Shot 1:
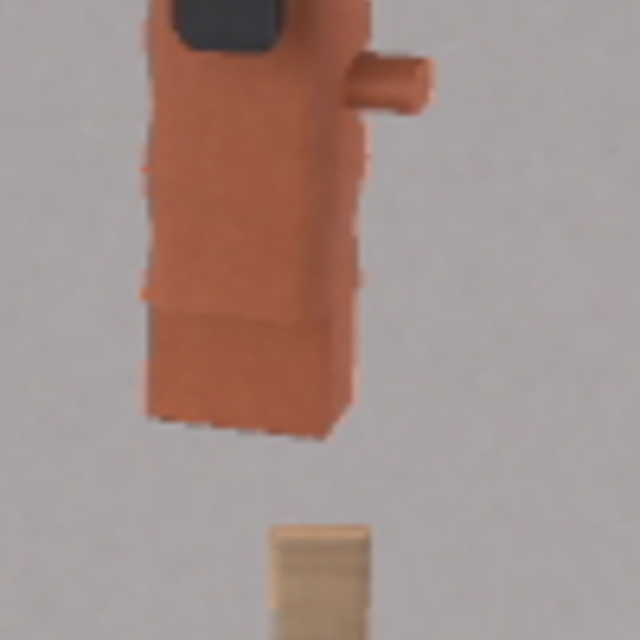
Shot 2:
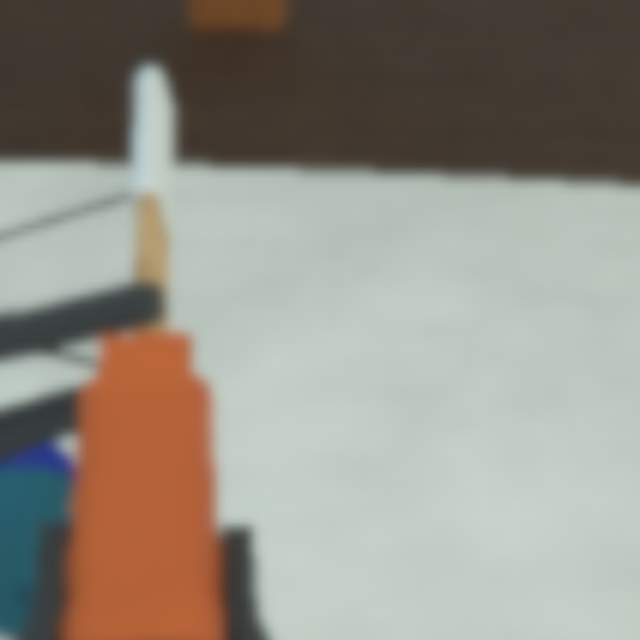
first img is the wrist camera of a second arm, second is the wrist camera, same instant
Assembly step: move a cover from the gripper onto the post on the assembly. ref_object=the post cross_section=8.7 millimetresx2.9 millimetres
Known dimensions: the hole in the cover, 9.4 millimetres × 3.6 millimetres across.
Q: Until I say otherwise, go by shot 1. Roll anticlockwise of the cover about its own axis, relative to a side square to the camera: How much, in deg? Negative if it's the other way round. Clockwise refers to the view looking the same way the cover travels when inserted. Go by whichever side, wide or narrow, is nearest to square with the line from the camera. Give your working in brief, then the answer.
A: Across its leading end, its midline runs from (161, 400) to (340, 421)
Square to the camera, that would run from (156, 408) to (342, 412)
So it's rolled about 15° clockwise
So: -15
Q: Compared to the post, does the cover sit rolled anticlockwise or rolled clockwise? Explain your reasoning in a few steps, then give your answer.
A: Across its leading end, its midline runs from (161, 400) to (340, 421)
Matched to the post, that would run from (157, 408) to (342, 413)
So it's rolled about 14° clockwise
So: Clockwise
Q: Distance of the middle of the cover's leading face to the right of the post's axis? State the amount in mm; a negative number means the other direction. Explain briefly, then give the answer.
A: Leading end at (249, 410), post at (320, 530)
Gap along the axis ≈ 10.5 mm
Pushed straight on, it lands at (251, 523)
Its miss has a component of 68.5 px to the left
Scale that way ≈ 11.52 px/mm
Offset = 68.5 / 11.52 = 5.9 mm
So: -5.9
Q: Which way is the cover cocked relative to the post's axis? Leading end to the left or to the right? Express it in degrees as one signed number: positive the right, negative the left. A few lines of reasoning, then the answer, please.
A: Leading end at (249, 410)
30 mm back along its center line: (258, 66)
If it were straight, that would be at (245, 65)
The difference has a component of 12.5 px to the right
At about 12.41 px/mm, that's 12.5 / 12.41 = 1.0 mm
Its back end leans asin(1.0 / 30) = 2° that way, so its leading end points to the left
So: -2
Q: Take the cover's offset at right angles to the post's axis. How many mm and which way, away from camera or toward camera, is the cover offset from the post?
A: 1.7 mm away from the camera.
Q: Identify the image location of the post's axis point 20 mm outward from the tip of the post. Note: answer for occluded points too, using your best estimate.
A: (320, 310)
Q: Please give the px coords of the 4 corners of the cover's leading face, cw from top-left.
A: (178, 380), (353, 401), (325, 442), (143, 420)
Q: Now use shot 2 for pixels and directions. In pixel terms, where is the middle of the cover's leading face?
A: (147, 397)
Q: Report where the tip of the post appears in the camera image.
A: (149, 407)
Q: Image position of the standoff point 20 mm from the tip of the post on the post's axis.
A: (147, 486)
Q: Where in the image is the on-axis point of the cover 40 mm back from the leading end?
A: (145, 588)
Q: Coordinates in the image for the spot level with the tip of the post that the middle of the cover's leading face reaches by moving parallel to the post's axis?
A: (148, 359)
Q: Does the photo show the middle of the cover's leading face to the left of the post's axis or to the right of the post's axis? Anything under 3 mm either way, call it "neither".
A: neither
